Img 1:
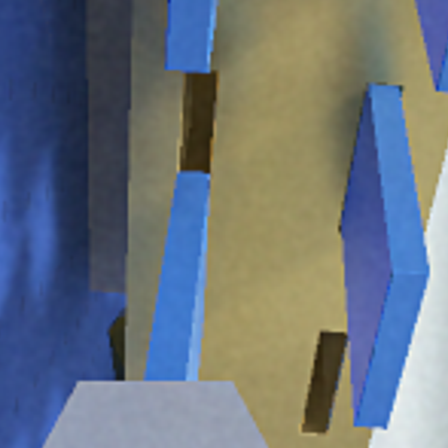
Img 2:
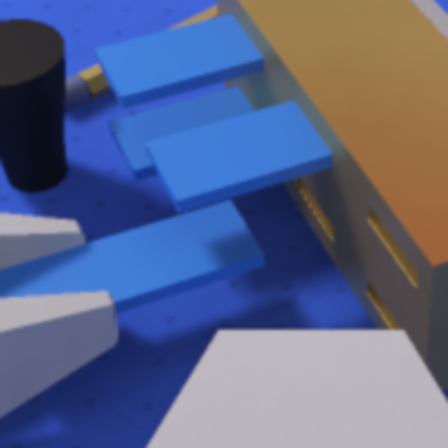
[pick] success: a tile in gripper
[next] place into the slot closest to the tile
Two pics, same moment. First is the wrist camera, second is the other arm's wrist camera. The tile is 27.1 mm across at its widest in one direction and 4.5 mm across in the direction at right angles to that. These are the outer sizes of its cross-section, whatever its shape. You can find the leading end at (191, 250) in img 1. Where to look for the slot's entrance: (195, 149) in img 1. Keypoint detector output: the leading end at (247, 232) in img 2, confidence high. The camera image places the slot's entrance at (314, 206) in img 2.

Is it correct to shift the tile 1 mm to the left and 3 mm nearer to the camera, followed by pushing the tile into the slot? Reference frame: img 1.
Not yet. Turn the tile 2° clockwise, as seen from its back end. Then make that move, and guide it straight in.
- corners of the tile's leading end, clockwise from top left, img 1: (177, 170), (209, 172), (203, 320), (174, 318)
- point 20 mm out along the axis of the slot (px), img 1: (186, 221)
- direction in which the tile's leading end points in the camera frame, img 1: [0.10, -0.65, 0.75]
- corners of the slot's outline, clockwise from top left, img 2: (296, 173), (333, 228), (333, 241), (296, 185)
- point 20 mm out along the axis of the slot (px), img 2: (252, 225)
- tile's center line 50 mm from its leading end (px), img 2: (83, 283)
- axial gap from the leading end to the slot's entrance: 23 mm
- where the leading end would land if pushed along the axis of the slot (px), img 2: (318, 210)
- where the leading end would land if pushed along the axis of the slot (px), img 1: (201, 166)
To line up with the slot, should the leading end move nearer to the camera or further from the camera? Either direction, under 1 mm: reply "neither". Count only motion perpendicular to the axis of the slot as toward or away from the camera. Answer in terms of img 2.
further
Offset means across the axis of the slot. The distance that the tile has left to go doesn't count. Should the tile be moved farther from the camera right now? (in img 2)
Yes
